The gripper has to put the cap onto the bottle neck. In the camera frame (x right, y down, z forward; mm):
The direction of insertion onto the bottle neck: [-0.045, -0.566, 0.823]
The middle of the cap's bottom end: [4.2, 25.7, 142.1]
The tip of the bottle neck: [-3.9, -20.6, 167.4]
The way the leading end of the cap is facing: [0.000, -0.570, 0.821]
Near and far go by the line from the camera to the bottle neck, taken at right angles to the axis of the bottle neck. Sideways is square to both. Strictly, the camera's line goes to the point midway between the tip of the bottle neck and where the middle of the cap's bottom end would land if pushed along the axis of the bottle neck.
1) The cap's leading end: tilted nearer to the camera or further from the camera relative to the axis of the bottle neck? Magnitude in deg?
0 degrees
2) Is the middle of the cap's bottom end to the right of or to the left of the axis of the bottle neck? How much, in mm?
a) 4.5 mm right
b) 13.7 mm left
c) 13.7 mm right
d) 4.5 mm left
a
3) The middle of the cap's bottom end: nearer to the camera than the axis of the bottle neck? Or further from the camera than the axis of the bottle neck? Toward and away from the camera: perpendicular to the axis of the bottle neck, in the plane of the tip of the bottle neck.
Further
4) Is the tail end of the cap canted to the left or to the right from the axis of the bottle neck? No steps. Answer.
Left
